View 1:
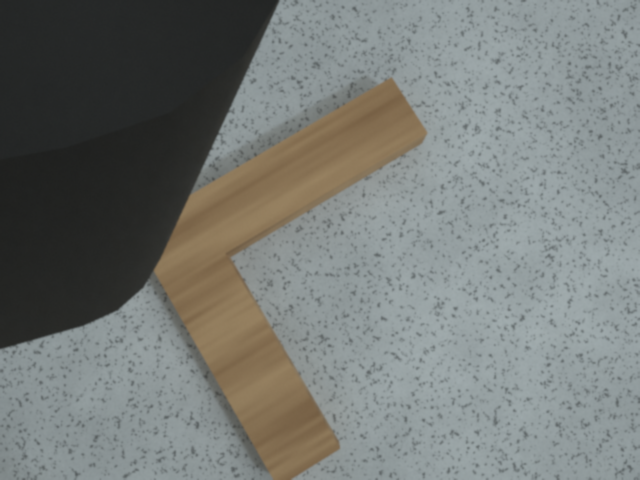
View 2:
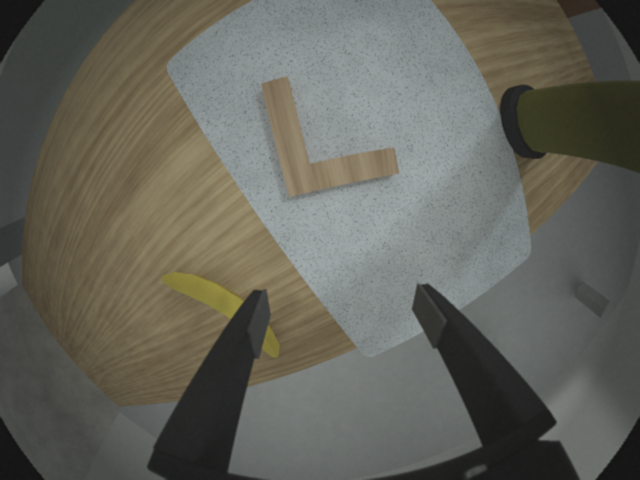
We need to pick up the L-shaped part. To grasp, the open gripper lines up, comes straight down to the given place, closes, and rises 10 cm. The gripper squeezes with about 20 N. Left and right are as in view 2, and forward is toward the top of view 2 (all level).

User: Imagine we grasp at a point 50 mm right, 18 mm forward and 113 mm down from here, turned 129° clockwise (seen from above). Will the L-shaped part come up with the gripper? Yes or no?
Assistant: No
